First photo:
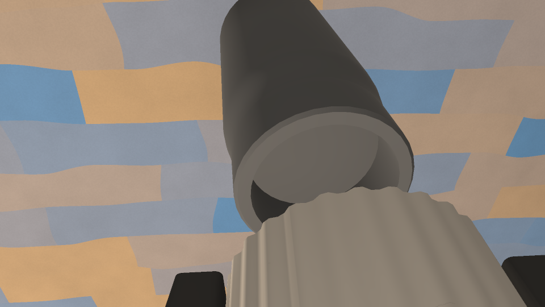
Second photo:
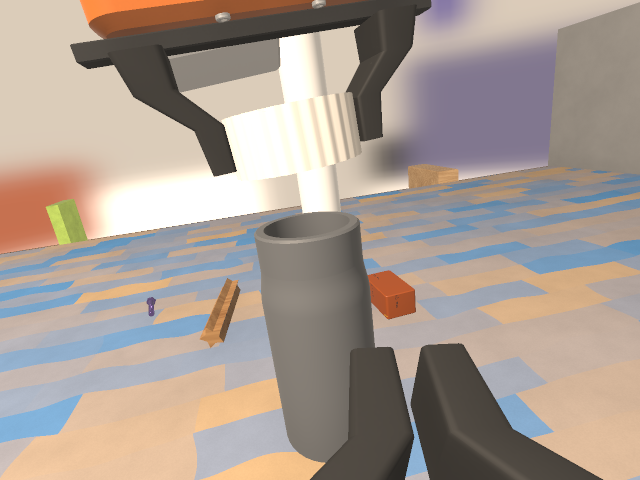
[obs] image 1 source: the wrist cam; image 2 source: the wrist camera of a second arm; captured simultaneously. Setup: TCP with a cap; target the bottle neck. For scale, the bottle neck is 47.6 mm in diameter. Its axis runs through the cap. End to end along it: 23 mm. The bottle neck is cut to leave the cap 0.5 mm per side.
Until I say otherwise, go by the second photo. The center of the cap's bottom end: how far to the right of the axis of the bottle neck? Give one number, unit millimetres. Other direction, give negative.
+0.5

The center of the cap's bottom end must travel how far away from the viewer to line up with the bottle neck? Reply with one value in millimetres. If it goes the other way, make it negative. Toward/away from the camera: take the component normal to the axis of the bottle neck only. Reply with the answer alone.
+3.0

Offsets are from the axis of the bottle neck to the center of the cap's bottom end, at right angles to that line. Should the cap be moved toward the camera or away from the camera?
away from the camera

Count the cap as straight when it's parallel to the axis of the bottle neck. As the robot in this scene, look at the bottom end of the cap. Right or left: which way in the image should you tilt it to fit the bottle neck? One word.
left

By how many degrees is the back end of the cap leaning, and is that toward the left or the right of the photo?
5°, toward the left.
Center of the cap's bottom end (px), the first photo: [354, 284]
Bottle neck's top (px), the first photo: [325, 189]
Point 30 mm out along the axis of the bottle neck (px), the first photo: [361, 288]
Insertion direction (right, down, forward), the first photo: [-0.12, -0.57, 0.81]
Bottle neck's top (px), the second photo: [306, 224]
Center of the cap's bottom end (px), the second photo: [299, 164]
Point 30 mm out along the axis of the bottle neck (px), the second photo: [297, 156]
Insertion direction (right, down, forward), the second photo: [0.12, 0.94, 0.31]
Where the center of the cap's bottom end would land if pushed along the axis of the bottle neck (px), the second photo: [308, 225]
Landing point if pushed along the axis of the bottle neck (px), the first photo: [324, 198]
